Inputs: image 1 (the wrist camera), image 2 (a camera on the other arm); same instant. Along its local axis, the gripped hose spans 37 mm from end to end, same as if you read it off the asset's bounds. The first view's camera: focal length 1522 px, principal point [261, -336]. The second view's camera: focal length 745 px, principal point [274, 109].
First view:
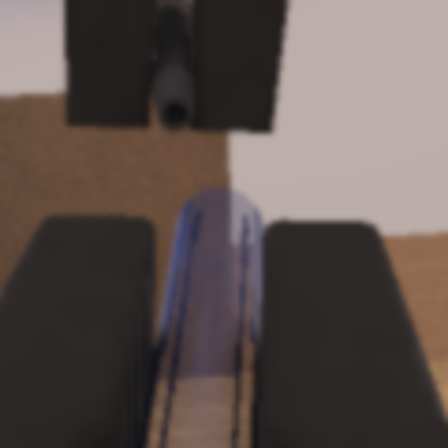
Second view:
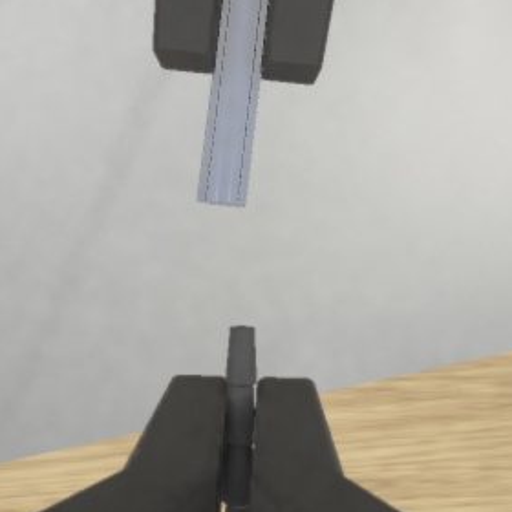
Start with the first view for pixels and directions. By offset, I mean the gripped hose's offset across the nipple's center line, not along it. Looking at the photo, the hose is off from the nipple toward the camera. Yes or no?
No
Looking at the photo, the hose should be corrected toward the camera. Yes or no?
Yes
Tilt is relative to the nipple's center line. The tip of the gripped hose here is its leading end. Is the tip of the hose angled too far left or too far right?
Too far right
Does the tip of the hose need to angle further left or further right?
Further left
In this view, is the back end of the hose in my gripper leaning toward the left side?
Yes
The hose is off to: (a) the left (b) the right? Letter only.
b
